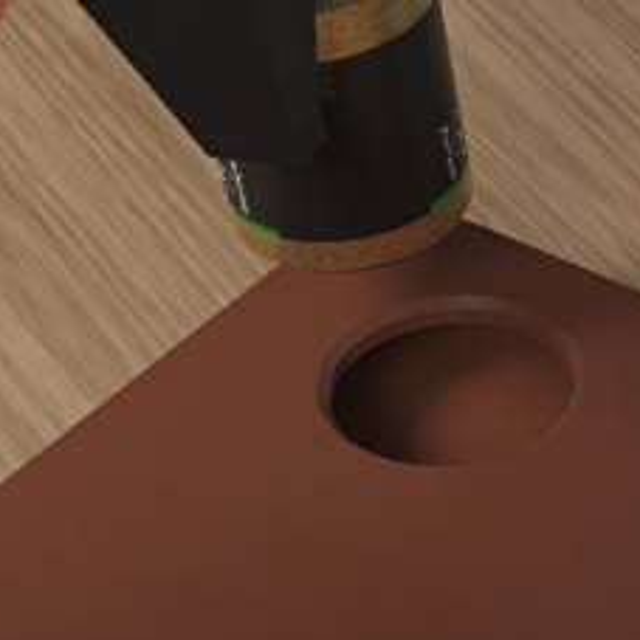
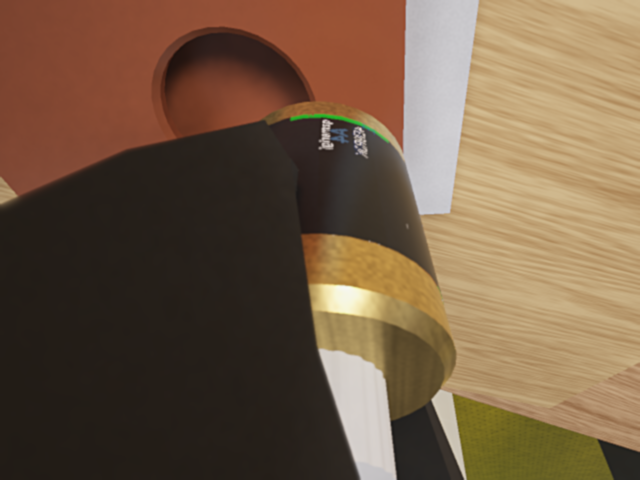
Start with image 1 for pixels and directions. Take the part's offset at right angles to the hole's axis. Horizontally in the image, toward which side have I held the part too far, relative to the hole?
The left.
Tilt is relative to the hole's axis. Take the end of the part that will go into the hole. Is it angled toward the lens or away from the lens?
Toward the lens
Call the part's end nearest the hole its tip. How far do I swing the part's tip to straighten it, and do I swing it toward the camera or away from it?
2°, away from the camera
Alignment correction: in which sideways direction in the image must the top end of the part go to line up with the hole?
Right
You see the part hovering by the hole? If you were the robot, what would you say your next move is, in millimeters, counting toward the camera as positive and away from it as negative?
+22 mm
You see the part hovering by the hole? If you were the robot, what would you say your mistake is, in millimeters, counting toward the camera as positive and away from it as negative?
-22 mm
